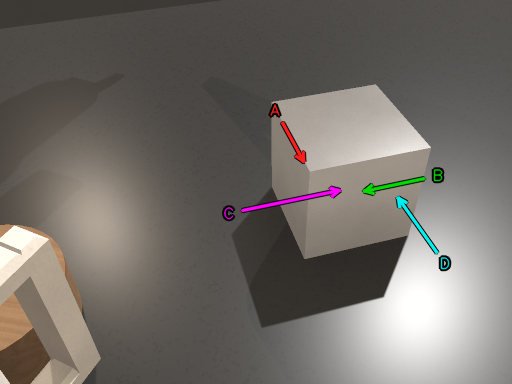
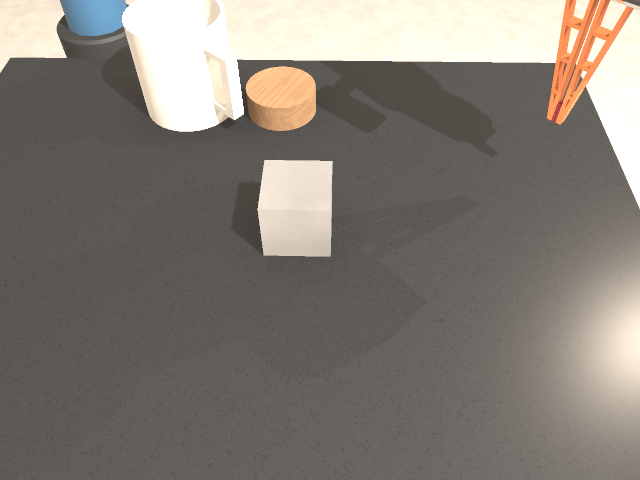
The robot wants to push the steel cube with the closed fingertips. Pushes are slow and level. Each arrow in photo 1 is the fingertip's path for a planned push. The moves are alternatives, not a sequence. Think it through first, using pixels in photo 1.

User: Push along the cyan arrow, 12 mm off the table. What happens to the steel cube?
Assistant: Center of mass: (341, 169)
Path: (436, 252) to (398, 198)
Looking along the push, its line passes 25 mm right of the center of mass.
Pushing on the right turns it counterclockwise.
Answer: It slides, and turns counterclockwise by about 20° (seen from above).

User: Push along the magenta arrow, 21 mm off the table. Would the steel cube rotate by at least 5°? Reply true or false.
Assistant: Center of mass: (341, 169)
Path: (242, 210) to (339, 190)
Looking along the push, its line passes 9 mm right of the center of mass.
Pushing on the right turns it counterclockwise.
Answer: true
